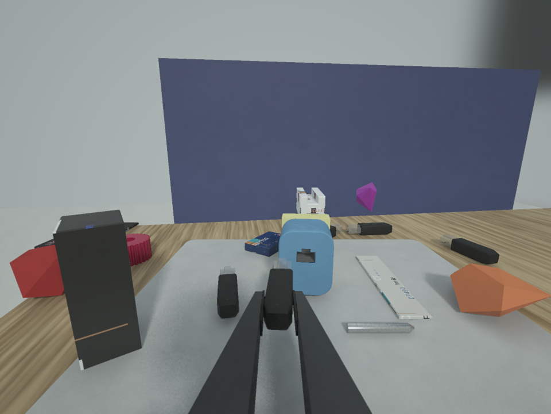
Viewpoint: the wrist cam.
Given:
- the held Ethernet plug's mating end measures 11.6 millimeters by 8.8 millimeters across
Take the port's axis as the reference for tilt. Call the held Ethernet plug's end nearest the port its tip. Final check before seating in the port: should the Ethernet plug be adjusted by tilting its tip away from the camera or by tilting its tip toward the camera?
It should be adjusted by tilting its tip 2° away from the camera.
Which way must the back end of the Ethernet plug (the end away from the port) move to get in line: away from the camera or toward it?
Toward it
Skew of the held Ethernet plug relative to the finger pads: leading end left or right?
Right
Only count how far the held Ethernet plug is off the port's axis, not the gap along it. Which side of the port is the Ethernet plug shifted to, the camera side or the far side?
The far side, 2.3 mm.
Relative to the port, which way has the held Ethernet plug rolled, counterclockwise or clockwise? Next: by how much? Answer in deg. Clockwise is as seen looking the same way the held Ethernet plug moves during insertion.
0 degrees
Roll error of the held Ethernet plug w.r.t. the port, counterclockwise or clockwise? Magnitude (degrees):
0 degrees
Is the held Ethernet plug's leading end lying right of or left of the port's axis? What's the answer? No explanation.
Left
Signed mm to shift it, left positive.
-15.1 mm
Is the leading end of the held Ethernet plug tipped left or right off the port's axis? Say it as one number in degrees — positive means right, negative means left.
-1
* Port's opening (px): [305, 257]
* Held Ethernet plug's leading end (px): [282, 265]
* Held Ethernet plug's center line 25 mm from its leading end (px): [280, 286]
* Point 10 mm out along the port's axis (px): [306, 263]
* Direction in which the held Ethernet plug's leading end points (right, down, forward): [0.07, -0.27, 0.96]
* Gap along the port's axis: 10.6 mm
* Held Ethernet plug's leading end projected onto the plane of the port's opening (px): [283, 258]
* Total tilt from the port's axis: 2 degrees
